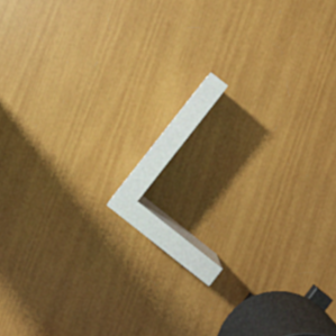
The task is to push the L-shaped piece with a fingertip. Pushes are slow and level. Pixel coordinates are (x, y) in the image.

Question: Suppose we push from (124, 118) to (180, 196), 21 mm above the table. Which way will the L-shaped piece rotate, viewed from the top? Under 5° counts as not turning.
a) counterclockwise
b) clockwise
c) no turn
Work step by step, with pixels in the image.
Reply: In the image, it goes mostly down.
The center of mass is at (169, 180).
The push's line passes through the center of mass.
Pushing down, through the center of mass, slides it with almost no turn.
Answer: c
